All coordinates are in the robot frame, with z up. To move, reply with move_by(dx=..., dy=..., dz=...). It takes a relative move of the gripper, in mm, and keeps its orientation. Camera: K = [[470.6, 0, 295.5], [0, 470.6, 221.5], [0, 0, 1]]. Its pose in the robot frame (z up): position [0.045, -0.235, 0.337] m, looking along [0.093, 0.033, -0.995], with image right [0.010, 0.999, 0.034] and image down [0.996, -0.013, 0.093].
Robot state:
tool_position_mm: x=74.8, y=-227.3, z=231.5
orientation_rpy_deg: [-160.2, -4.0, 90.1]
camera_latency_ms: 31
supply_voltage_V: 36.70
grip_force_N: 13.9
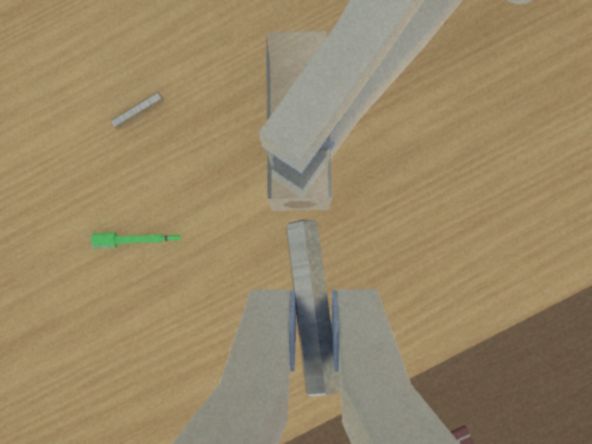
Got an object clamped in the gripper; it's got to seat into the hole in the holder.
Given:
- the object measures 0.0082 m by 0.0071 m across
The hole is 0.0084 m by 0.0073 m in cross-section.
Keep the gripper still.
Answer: move_by(dx=0.0, dy=0.0, dz=0.0)
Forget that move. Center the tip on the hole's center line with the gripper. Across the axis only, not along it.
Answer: move_by(dx=-0.7, dy=-0.2, dz=2.6)
